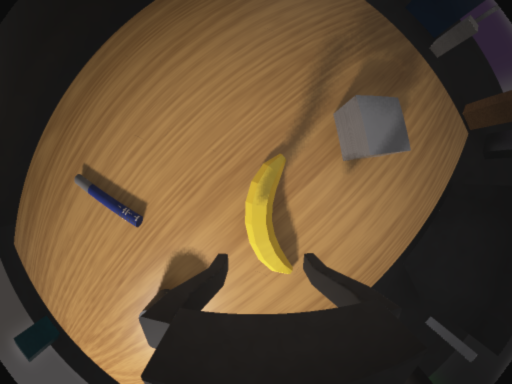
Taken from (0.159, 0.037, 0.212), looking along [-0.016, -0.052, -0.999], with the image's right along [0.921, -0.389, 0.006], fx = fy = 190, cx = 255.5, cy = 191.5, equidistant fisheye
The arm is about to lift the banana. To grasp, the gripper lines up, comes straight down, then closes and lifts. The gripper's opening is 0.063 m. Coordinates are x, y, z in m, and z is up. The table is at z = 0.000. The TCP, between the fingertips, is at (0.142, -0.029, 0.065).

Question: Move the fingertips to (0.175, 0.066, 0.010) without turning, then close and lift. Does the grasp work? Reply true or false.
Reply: false

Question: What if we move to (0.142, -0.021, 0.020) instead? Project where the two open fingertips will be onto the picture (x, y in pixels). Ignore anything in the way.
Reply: (231, 239) and (290, 239)

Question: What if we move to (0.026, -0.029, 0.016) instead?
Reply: (152, 272) and (198, 278)
